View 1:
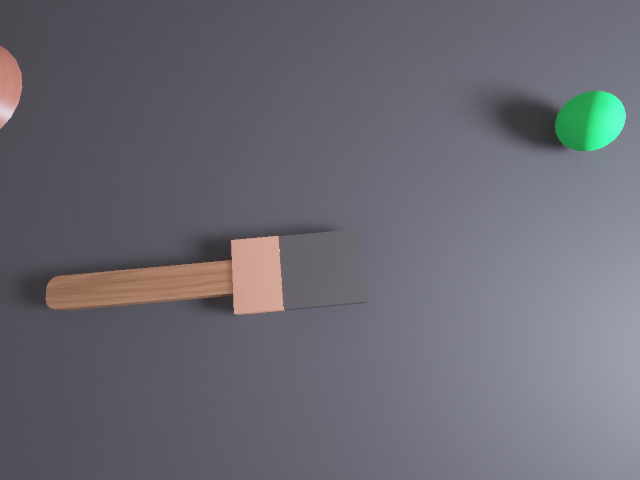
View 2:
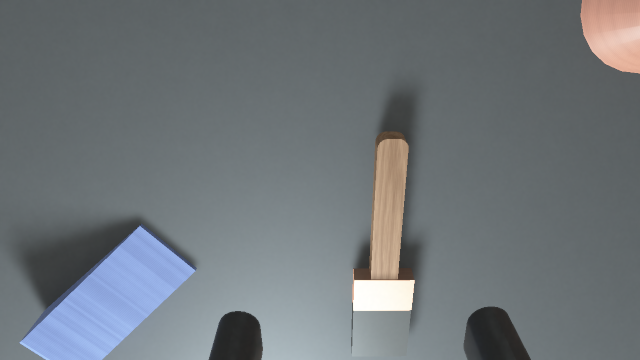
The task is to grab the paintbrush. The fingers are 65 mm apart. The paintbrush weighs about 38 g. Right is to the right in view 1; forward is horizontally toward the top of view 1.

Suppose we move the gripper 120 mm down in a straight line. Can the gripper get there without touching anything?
Yes
